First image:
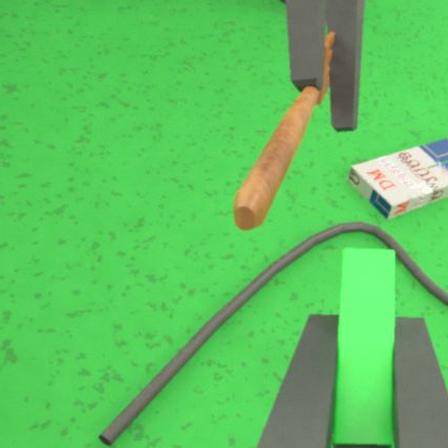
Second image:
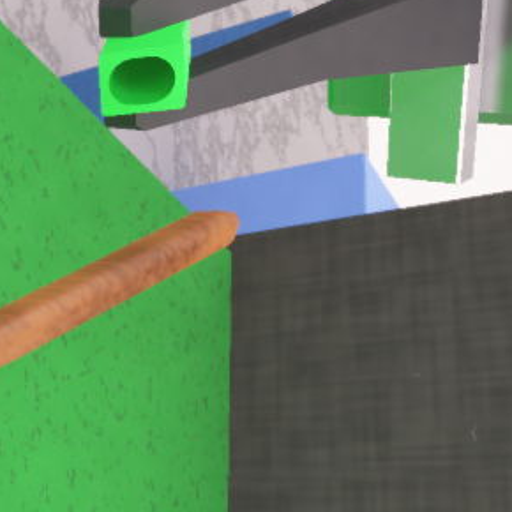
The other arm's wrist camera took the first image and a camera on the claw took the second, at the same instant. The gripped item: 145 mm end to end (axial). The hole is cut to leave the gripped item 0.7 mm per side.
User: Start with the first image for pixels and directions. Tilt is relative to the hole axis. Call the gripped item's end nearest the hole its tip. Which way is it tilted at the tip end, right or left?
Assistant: left
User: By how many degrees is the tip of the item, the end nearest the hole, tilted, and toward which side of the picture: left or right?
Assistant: 6° to the left
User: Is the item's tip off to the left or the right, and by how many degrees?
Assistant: The left, 6°
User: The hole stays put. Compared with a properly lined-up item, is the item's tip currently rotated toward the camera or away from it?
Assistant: The tip is rotated 29° toward the camera.
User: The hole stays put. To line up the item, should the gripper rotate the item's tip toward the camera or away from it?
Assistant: Rotate the tip 29° away from the camera.
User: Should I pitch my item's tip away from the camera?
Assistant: Yes.
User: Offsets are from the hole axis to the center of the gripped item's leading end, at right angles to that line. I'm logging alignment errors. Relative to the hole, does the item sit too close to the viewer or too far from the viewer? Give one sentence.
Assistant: It sits too close to the viewer.
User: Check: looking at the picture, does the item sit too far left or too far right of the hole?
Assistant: Too far left
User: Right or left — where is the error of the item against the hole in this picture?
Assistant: Left
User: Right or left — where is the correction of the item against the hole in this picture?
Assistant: Right
